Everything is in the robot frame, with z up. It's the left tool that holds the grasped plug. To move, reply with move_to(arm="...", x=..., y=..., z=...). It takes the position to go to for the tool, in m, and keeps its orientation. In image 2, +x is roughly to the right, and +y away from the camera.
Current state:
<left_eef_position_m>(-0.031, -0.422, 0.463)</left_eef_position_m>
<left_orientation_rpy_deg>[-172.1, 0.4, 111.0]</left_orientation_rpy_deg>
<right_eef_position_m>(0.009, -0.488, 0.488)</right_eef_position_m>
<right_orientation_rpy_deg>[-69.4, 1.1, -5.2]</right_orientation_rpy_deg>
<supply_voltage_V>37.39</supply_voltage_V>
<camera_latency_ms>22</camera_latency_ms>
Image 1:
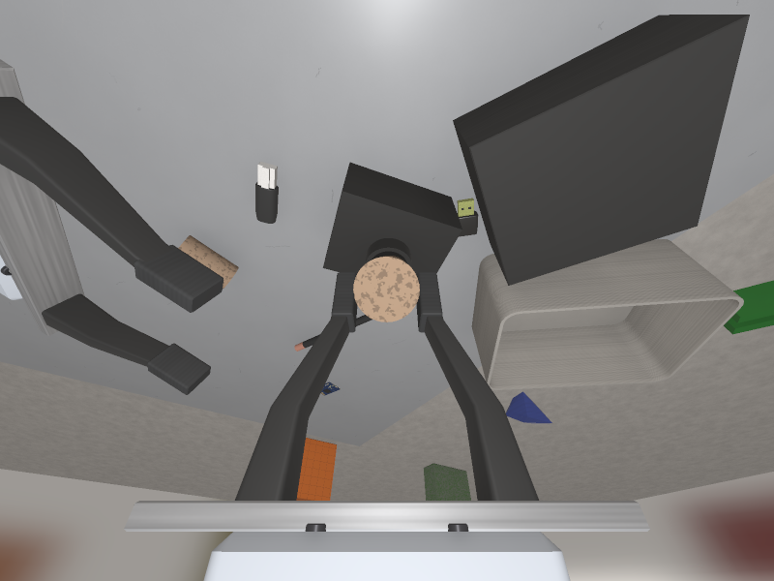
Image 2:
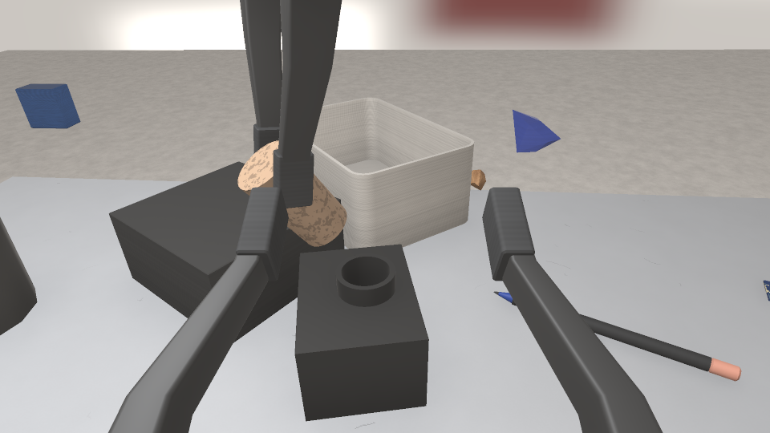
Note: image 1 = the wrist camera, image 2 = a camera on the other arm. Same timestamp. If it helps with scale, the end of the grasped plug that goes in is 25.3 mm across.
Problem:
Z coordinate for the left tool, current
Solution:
0.463 m
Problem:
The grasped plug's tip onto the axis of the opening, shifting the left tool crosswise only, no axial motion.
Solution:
move_to(arm="left", x=-0.013, y=-0.416, z=0.463)
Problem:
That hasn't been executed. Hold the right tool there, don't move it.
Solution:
move_to(arm="right", x=0.009, y=-0.488, z=0.488)
